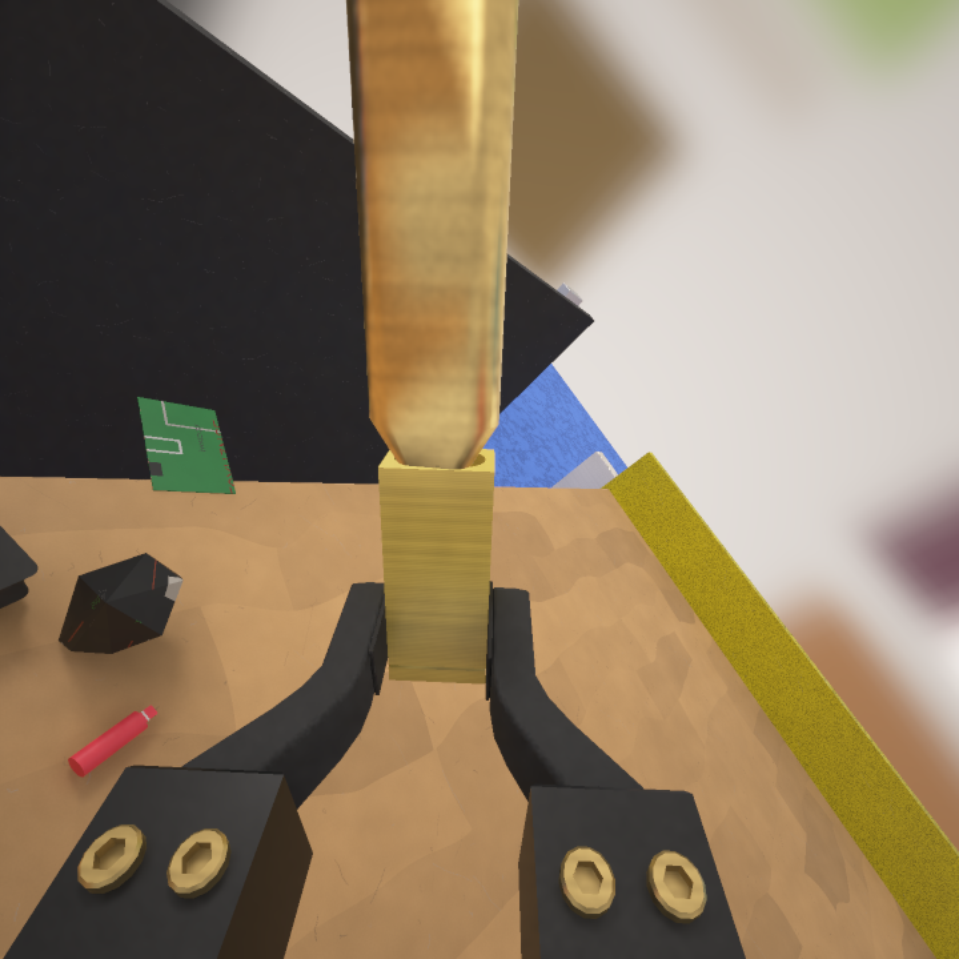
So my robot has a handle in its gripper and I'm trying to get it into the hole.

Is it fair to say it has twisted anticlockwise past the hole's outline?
No

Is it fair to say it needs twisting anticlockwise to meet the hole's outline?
Yes

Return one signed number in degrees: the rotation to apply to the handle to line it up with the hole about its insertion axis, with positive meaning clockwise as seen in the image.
-7

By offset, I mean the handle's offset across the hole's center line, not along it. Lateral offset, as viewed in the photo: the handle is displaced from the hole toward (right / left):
Left

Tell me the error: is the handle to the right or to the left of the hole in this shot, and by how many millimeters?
To the left, 1 millimeter

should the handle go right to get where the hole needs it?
yes

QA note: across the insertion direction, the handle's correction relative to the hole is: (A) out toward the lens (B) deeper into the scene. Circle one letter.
B
